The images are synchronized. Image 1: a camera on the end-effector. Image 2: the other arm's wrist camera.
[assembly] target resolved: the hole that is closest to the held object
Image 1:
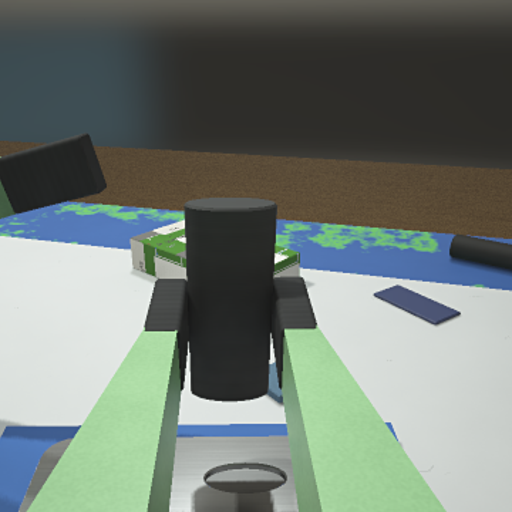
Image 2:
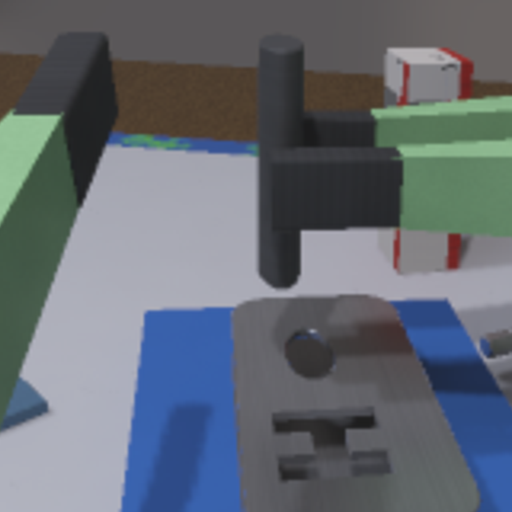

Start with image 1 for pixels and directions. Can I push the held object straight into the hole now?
No. Move the held object 5.1 mm right and 9.4 mm toward the camera. Then push it straight in.
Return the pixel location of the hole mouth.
(245, 477)
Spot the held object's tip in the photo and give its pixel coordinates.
(229, 392)
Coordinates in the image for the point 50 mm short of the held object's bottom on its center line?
(230, 243)
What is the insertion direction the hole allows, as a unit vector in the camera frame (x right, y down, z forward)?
[0.01, 0.86, 0.51]
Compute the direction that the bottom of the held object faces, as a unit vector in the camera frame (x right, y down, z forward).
[0.00, 0.86, 0.51]
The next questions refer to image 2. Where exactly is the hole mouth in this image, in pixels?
(309, 352)
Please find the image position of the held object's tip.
(278, 270)
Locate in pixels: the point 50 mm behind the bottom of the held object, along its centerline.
(280, 86)
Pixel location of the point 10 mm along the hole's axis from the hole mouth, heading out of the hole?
(310, 320)
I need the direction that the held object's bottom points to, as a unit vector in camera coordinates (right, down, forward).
[-0.02, 0.97, 0.26]
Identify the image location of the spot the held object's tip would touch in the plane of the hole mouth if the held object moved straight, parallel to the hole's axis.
(277, 363)
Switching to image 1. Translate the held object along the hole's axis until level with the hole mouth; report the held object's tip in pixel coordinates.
(230, 457)
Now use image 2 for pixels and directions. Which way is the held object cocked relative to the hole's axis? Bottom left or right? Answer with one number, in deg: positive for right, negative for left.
0
